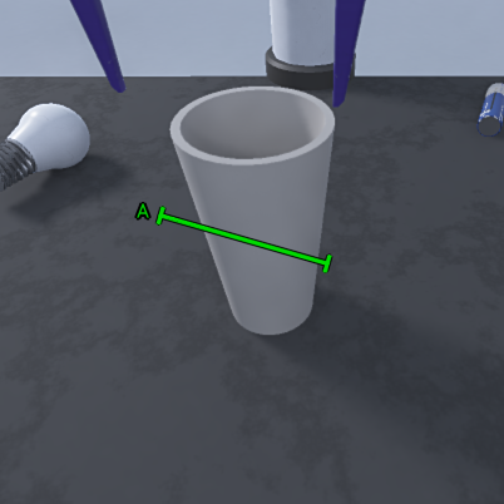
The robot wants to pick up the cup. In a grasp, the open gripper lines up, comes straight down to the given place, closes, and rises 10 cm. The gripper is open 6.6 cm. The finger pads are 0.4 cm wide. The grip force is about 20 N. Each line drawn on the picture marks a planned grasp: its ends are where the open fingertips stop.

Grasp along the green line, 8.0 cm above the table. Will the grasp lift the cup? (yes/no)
no
